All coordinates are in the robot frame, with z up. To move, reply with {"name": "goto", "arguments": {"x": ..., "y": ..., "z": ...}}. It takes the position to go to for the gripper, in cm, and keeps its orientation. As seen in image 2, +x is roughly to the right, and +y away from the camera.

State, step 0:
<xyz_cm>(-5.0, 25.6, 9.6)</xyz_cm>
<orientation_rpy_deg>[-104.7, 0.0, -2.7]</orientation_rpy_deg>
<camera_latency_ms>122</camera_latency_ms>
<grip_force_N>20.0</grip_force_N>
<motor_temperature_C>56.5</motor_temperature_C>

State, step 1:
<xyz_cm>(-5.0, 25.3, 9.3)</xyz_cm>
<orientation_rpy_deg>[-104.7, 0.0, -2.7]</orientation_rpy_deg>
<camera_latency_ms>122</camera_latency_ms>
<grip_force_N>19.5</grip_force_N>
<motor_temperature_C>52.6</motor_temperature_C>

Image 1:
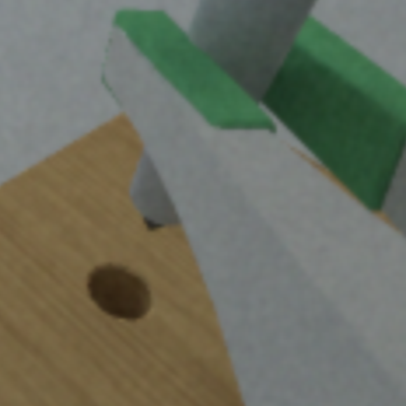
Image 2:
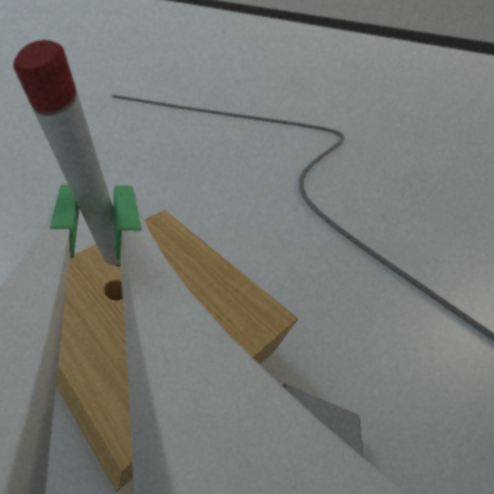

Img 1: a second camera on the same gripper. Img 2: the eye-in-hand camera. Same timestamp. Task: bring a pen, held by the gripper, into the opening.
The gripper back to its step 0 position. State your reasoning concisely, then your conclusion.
Now at (-5.0, 25.3, 9.3)
Move by (0.0, 0.3, 0.3)
x: -5.0 + 0.0 = -5.0
y: 25.3 + 0.3 = 25.6
z: 9.3 + 0.3 = 9.6
So: {"name": "goto", "arguments": {"x": -5.0, "y": 25.6, "z": 9.6}}
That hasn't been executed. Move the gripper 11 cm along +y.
{"name": "goto", "arguments": {"x": -5.0, "y": 36.3, "z": 9.3}}
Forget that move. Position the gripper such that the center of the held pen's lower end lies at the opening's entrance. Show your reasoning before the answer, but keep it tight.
Now at (-5.0, 25.3, 9.3)
Move by (-0.1, -0.1, -1.6)
x: -5.0 - 0.1 = -5.1
y: 25.3 - 0.1 = 25.2
z: 9.3 - 1.6 = 7.7
So: {"name": "goto", "arguments": {"x": -5.1, "y": 25.2, "z": 7.7}}
